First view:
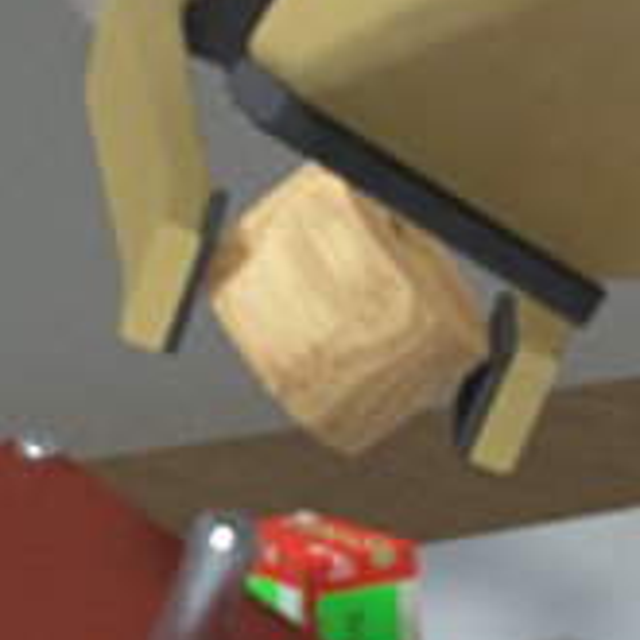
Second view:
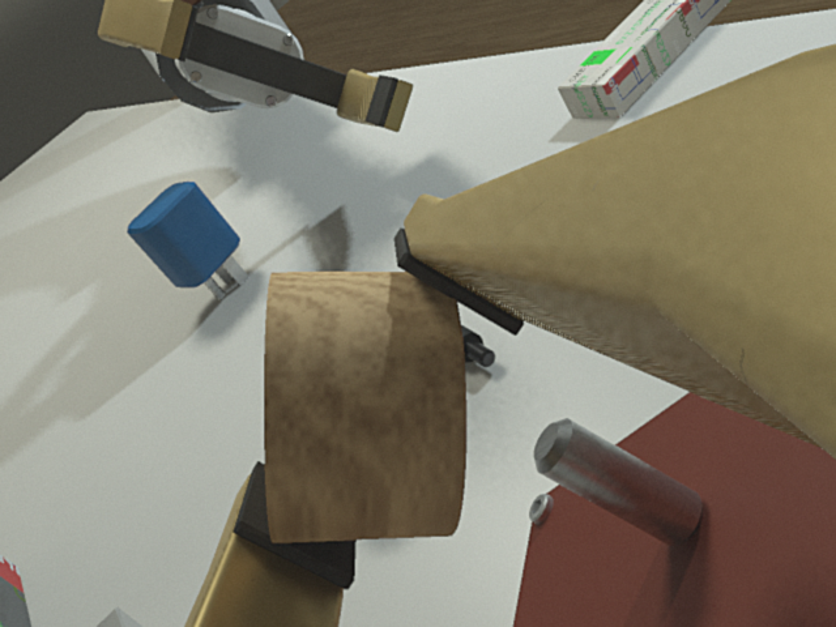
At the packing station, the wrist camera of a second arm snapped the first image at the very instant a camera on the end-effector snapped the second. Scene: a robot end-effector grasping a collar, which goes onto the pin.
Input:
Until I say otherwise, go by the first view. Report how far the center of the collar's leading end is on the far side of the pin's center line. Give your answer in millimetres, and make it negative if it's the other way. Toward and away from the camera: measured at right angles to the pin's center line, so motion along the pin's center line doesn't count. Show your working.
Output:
The first view: leading end at (281,351), pin at (234,522)
The second view: leading end at (446,401), pin at (545,441)
Let g be the gap along the axis, d the offset away from the first view's camera, and s the offset to the right in the first view
s ≈ -2.4 mm
In the first view it looks 22.7 mm out along the axis: 0.89 g + 0.46 d = 22.7
In the second view it looks 13.1 mm out along the axis: 0.93 g - 0.35 d + 0.12 s = 13.1
Solving: g = 19.1 mm, d = 12.4 mm
=> 12.4
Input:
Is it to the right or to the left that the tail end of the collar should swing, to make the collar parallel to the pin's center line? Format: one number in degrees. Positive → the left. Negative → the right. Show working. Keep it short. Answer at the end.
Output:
Leading end at (281,351)
20 mm back along its center line: (403,256)
If it were straight, that would be at (335,212)
The difference has a component of 80.5 px to the right
At about 8.01 px/mm, that's 80.5 / 8.01 = 10.0 mm
Its tail end leans asin(10.0 / 20) = 30° that way, so its leading end points to the left
=> 30
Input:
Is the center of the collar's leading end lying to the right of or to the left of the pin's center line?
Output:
left
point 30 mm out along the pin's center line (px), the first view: (314,318)
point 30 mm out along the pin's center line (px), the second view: (368,340)
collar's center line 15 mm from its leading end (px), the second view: (327,404)
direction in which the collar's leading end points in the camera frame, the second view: [0.99, -0.01, 0.10]
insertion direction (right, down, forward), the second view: [0.85, 0.49, 0.18]
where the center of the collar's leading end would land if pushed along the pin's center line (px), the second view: (570,471)
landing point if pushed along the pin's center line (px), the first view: (232,475)
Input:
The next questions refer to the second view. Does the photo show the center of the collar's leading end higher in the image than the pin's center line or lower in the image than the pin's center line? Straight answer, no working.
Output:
lower
